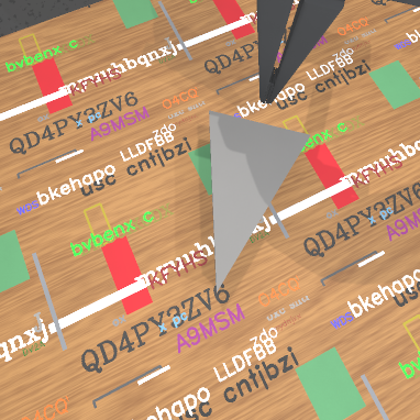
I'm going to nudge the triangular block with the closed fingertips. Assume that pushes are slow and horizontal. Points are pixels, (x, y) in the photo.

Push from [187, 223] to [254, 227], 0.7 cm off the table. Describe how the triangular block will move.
It slides, and turns counterclockwise by about 45° (seen from above).

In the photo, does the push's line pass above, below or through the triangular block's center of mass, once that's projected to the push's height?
Below it

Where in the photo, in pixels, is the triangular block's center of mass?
[242, 183]
